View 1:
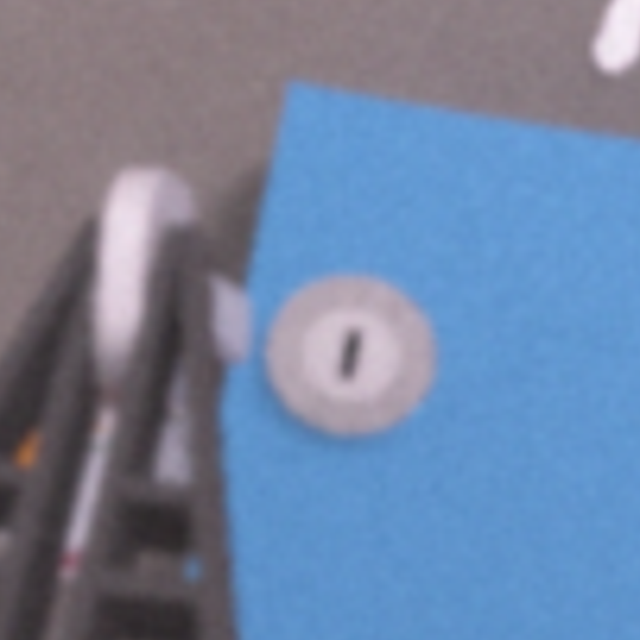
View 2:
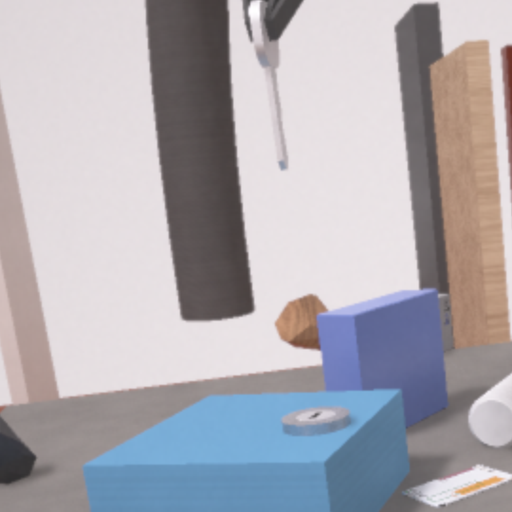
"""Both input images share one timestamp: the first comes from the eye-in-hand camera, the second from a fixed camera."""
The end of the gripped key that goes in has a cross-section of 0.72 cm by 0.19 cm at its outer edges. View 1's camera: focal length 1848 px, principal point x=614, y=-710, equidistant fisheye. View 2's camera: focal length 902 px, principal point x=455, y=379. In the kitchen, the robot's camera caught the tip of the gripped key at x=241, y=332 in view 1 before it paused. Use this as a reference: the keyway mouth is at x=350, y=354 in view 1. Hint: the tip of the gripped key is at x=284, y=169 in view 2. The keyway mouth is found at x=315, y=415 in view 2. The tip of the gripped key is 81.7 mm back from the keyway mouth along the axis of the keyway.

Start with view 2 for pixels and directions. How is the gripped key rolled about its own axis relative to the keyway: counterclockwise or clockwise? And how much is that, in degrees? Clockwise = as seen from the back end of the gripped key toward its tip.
Can't tell exactly from this view: probably between 4.0° counterclockwise and 34.0° counterclockwise. A closer look or another angle would help.
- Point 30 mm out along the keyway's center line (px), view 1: x=319, y=348
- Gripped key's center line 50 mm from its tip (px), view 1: x=121, y=283
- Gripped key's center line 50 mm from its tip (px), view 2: x=260, y=3
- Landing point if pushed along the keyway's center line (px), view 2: x=315, y=415
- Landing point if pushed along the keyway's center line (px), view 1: x=350, y=353
